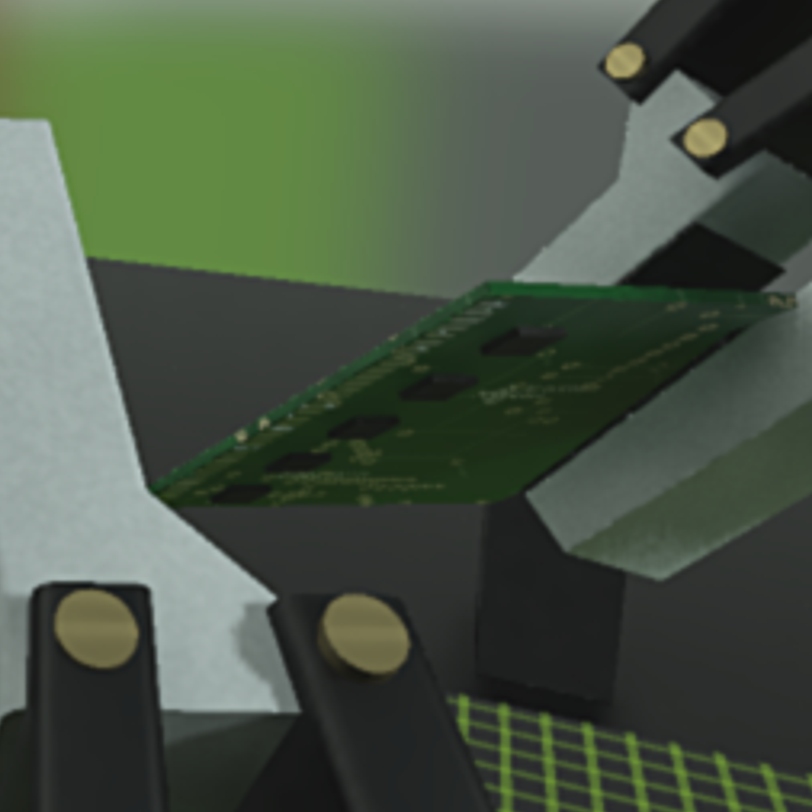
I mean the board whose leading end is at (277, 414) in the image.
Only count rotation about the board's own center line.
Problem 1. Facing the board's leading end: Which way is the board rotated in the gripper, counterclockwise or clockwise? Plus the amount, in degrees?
19.3° clockwise
